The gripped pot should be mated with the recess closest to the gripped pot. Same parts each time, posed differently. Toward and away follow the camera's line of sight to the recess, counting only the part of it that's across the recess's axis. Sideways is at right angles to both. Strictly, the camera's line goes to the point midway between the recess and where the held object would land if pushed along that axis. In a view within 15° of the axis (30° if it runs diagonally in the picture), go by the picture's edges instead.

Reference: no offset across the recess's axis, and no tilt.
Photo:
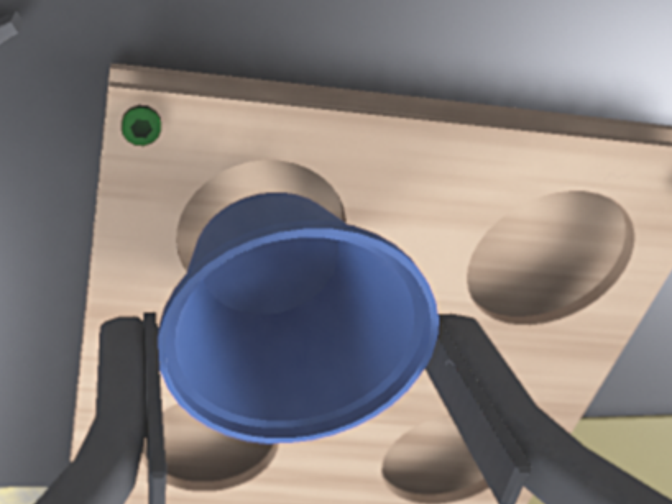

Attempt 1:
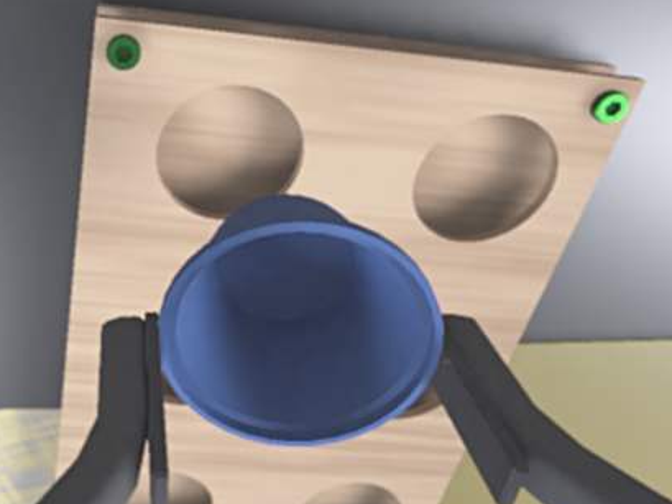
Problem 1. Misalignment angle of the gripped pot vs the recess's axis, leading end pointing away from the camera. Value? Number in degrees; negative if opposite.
4

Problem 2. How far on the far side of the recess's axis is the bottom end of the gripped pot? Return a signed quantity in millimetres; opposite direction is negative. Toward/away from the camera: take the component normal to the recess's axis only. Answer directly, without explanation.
7.6

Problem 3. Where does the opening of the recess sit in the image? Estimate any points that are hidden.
(230, 156)

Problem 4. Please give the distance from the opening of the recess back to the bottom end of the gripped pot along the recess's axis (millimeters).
27.9

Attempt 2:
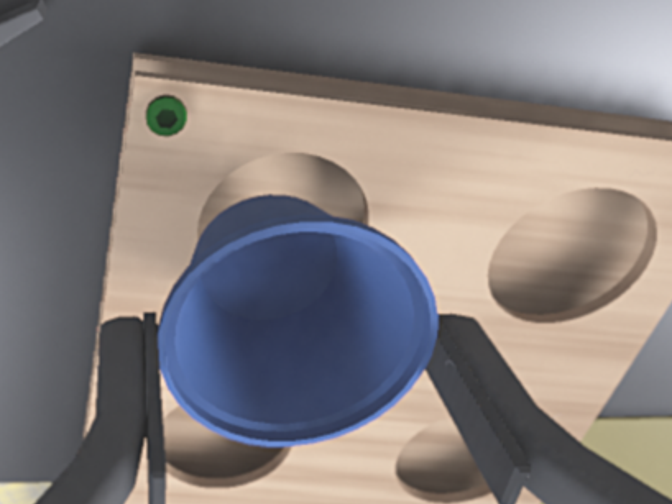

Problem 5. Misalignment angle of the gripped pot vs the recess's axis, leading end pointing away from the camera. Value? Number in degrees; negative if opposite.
3

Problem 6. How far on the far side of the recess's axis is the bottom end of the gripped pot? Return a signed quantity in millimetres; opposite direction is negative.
0.9

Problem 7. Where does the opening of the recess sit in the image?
(282, 229)

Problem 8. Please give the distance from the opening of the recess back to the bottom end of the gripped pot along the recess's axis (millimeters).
5.7

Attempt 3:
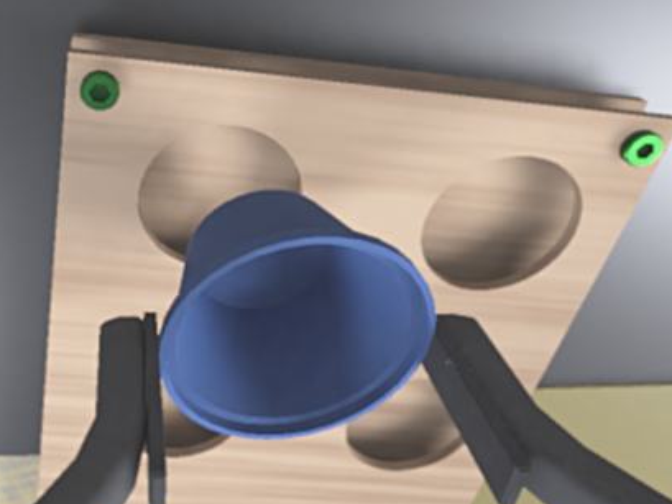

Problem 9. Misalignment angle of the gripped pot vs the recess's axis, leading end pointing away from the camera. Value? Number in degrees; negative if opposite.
-4

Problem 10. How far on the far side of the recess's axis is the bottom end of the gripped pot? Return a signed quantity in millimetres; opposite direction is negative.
3.9

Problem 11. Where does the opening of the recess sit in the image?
(219, 200)

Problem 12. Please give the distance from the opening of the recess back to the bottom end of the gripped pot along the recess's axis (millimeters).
13.0

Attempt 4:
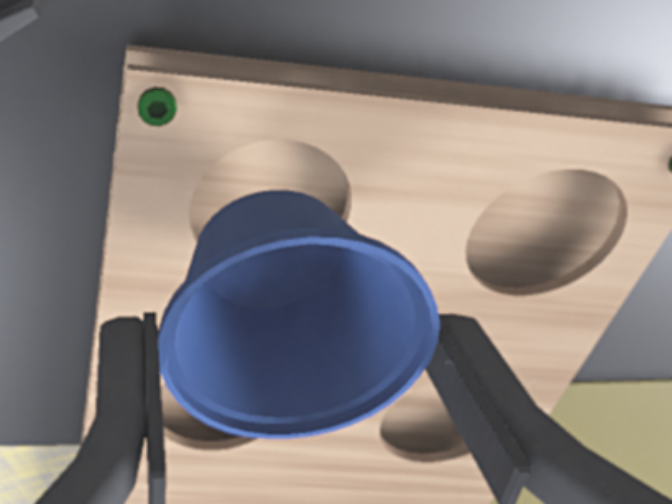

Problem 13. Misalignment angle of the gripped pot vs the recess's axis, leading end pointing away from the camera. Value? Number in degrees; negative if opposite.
0

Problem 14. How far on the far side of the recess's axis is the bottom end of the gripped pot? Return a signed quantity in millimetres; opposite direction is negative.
-1.4

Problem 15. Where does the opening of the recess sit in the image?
(269, 211)

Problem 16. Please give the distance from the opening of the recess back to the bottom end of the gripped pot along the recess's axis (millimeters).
12.8
